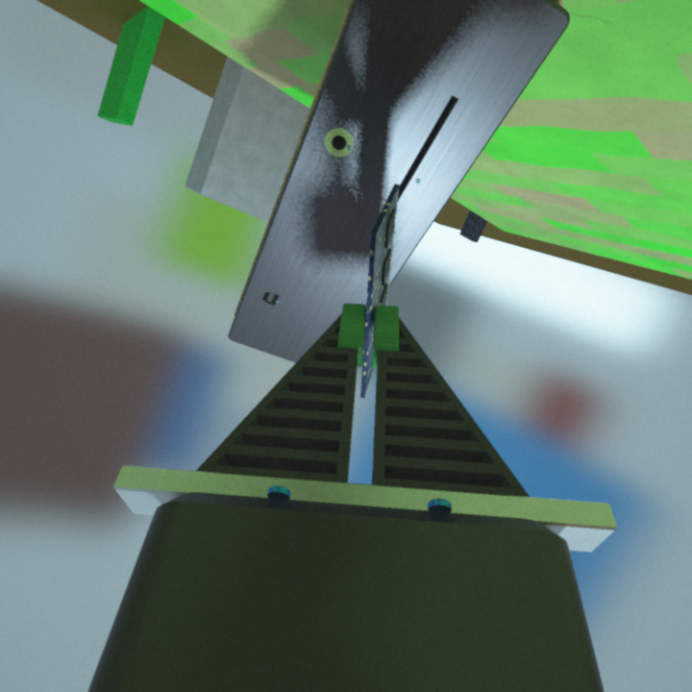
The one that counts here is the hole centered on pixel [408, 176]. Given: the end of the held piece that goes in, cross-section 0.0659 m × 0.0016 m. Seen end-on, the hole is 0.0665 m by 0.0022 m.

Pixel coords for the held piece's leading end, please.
(388, 270)
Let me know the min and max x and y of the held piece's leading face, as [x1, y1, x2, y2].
[380, 187, 399, 336]
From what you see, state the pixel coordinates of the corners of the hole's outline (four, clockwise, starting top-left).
(451, 98), (456, 101), (375, 237), (371, 236)
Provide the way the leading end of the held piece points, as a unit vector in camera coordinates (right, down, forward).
[0.26, -0.64, 0.73]
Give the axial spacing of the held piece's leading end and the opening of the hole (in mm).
43.8 mm
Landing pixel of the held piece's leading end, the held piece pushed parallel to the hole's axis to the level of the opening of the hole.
(390, 208)
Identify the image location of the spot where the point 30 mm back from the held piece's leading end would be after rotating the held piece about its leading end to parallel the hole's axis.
(386, 327)
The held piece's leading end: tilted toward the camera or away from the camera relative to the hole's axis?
away
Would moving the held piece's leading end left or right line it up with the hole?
right
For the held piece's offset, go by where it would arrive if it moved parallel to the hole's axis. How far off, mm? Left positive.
7.9 mm
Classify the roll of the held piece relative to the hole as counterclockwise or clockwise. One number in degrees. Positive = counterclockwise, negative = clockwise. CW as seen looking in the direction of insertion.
24
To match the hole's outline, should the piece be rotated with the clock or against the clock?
with
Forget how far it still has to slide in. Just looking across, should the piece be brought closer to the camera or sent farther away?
closer
